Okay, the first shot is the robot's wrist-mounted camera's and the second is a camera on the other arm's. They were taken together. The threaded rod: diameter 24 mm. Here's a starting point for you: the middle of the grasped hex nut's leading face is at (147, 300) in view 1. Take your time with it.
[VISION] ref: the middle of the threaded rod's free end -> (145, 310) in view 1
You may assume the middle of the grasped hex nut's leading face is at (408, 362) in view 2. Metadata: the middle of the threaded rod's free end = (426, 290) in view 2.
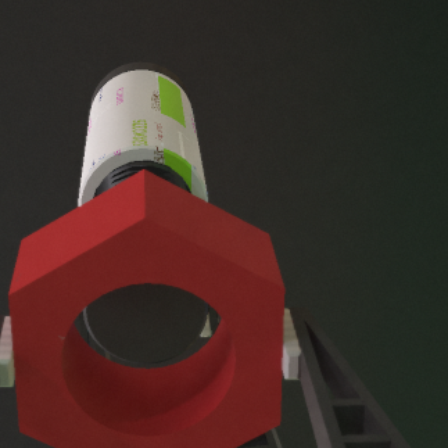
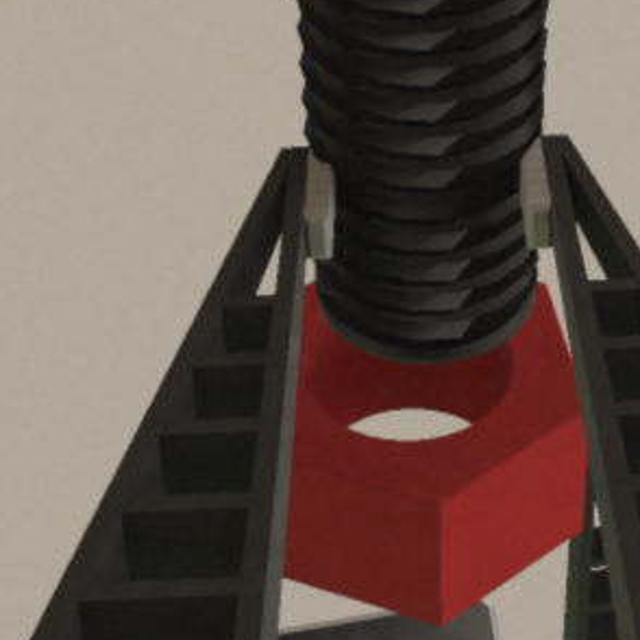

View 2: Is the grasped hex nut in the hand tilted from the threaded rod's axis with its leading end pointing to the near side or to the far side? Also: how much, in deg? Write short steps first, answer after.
Leading end at (408, 362)
20 mm back along its center line: (411, 479)
If it were straight, that would be at (410, 478)
The difference has a component of 1.1 px to the near side
At about 6.13 px/mm, that's 1.1 / 6.13 = 0.2 mm
Its back end leans asin(0.2 / 20) = 1° that way, so its leading end points to the far side
Answer: Far side, 1°

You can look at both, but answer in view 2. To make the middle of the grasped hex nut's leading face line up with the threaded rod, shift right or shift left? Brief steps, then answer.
Leading end at (408, 362), threaded rod at (426, 290)
Gap along the axis ≈ 22.3 mm
Pushed straight on, it lands at (405, 216)
Its miss has a component of 19.8 px left
Scale that way ≈ 9.26 px/mm
Offset = 19.8 / 9.26 = 2.1 mm
Answer: Right

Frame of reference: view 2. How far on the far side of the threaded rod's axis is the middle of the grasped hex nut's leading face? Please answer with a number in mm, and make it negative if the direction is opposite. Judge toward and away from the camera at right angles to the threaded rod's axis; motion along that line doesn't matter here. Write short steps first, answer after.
View 2: leading end at (408, 362), threaded rod at (426, 290)
View 1: leading end at (147, 300), threaded rod at (145, 310)
Let g be the gap along the axis, d the offset away from view 2's camera, and s the offset to the right in view 2
s ≈ -2.1 mm
In view 2 it looks 8.3 mm out along the axis: 0.74 g - 0.67 d - 0.01 s = 8.3
In view 1 it looks -1.6 mm out along the axis: 0.43 g - 0.89 d + 0.14 s = -1.6
Solving: g = 22.2 mm, d = 12.2 mm
Answer: 12.2
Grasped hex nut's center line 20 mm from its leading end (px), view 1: (148, 360)
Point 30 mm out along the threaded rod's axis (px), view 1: (147, 392)
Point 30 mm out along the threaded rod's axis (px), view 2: (428, 486)
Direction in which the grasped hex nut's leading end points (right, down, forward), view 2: [-0.02, -0.82, -0.57]
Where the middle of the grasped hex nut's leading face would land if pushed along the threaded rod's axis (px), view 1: (145, 247)

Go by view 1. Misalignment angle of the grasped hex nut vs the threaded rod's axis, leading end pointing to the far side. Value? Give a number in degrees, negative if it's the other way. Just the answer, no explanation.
-1
